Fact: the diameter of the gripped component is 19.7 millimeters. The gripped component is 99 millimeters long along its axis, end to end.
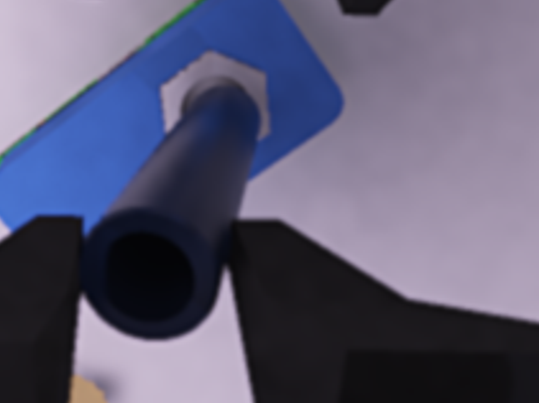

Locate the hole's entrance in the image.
(215, 110)
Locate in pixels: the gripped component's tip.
(223, 121)
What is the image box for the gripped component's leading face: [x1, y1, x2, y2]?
[187, 85, 261, 157]
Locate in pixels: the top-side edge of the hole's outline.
(217, 75)
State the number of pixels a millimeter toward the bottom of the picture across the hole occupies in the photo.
3.5
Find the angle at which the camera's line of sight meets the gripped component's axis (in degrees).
13.3
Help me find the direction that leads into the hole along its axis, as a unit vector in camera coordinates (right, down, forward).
[0.03, -0.31, 0.95]
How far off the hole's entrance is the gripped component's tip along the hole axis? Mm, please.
Hard to tell when looking along the axis: about 0 to 18 mm. A look from the side would help.
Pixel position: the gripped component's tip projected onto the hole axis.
(220, 119)
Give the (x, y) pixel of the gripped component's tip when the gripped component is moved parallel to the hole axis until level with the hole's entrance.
(218, 112)
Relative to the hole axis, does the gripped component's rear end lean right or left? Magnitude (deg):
13.1° left
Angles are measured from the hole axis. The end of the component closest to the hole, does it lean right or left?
It leans right.
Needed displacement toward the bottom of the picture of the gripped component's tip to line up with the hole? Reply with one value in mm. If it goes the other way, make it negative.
-0.6
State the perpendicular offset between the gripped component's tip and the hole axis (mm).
1.0
